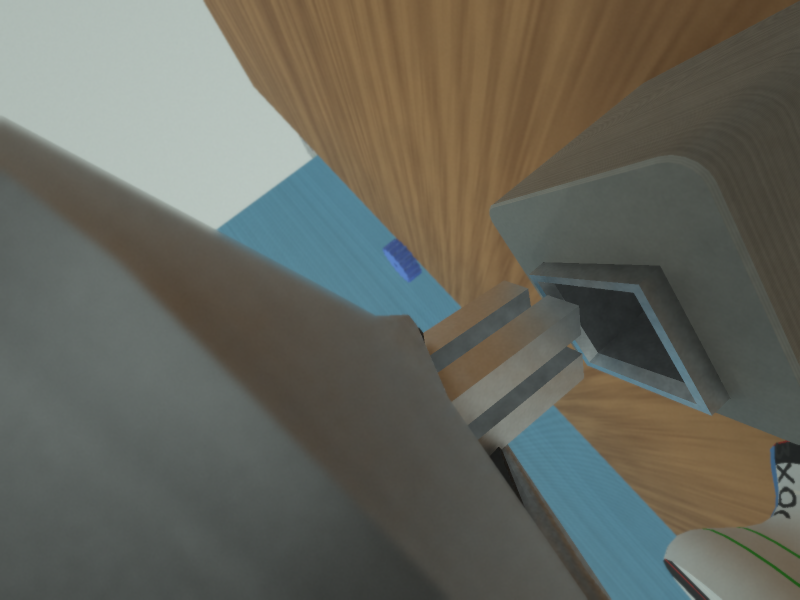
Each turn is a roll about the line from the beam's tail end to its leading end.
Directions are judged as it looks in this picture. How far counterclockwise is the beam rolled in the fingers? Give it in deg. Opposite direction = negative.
-19.6
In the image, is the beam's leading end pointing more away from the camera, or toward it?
Away
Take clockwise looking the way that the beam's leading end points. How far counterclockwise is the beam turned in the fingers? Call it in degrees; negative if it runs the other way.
-19.6
